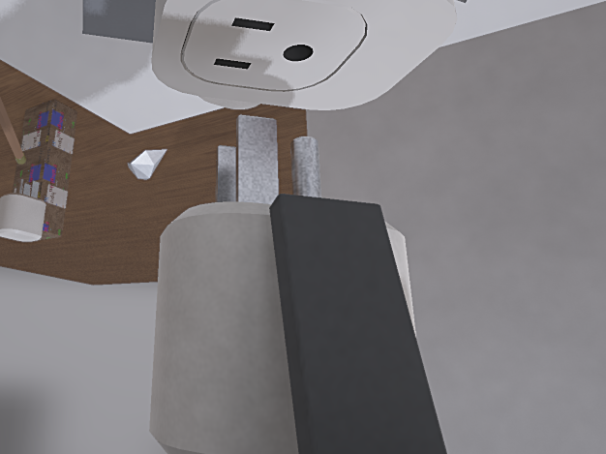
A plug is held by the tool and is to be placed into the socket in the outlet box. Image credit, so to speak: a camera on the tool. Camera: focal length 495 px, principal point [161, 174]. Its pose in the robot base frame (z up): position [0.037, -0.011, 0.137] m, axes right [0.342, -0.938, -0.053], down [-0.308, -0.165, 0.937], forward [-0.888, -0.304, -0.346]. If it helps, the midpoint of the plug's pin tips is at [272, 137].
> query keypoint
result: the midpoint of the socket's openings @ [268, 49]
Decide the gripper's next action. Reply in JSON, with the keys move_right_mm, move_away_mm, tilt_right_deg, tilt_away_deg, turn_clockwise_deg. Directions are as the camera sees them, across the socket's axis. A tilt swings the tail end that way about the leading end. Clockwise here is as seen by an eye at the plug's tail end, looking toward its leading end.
{"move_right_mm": -0.3, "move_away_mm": -0.1, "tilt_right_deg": 0, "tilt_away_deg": 0, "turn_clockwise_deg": 0}
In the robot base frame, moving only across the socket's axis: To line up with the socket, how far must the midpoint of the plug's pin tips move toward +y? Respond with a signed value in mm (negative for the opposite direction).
0
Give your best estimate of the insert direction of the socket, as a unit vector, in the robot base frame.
[0.00, 0.00, -1.00]
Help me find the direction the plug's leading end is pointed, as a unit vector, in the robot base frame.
[0.00, 0.00, -1.00]
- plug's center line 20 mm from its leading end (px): [275, 249]
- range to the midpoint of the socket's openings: 9.8 cm
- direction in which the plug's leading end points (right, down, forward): [0.06, -0.94, 0.34]
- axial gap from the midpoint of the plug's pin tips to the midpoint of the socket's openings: 18 mm
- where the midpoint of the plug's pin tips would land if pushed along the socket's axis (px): [270, 49]
